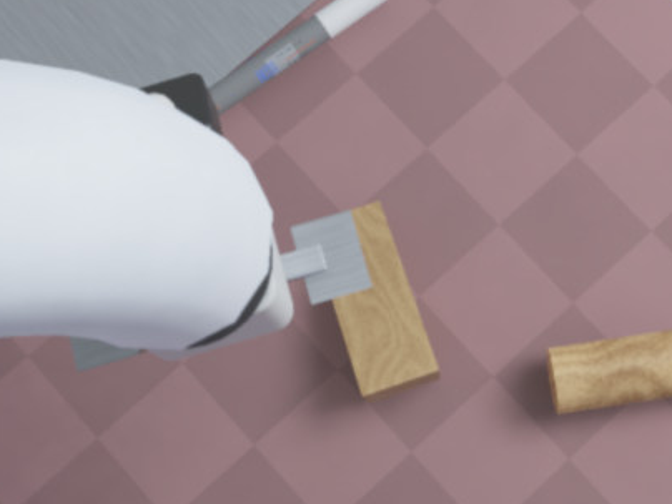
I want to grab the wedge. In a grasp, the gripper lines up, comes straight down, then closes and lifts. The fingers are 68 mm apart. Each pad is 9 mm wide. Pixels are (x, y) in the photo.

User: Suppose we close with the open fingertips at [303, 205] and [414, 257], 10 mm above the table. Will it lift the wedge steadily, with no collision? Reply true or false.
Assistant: false
